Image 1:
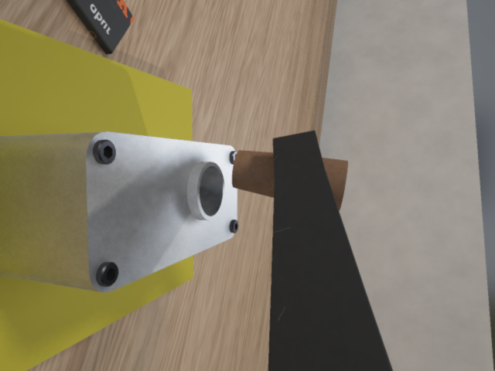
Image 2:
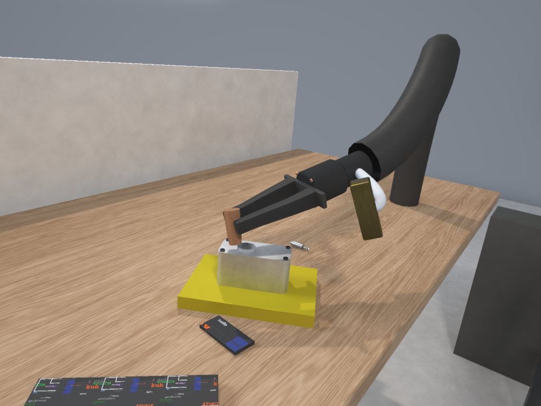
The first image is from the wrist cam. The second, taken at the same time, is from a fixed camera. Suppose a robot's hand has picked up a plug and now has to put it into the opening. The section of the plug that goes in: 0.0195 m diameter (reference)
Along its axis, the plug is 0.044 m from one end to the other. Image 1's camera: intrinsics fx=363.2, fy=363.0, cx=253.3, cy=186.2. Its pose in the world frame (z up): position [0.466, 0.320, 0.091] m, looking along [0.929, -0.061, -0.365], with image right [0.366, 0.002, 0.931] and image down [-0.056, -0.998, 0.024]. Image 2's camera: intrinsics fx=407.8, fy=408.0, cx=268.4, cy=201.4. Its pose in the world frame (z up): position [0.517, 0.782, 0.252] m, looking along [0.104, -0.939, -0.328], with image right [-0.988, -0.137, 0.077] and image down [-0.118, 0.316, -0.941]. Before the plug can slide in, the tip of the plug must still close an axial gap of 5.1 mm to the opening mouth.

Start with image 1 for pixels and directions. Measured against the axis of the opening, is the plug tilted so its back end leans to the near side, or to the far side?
Far side
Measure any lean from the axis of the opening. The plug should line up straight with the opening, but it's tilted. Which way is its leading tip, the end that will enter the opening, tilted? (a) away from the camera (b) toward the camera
b
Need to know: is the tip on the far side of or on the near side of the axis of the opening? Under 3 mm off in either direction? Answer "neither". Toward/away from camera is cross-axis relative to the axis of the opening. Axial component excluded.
Far side
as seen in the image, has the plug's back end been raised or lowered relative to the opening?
it's been lowered.
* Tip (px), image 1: [236, 169]
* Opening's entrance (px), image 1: [212, 191]
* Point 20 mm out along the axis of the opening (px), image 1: [259, 192]
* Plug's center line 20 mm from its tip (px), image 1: [283, 176]
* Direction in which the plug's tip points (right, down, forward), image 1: [-0.97, -0.16, 0.16]
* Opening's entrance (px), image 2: [246, 245]
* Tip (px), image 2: [235, 243]
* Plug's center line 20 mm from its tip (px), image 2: [233, 228]
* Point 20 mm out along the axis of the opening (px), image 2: [247, 231]
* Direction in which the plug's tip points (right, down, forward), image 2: [0.10, 0.98, 0.16]
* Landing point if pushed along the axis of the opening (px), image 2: [235, 247]
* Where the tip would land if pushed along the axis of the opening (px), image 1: [226, 168]
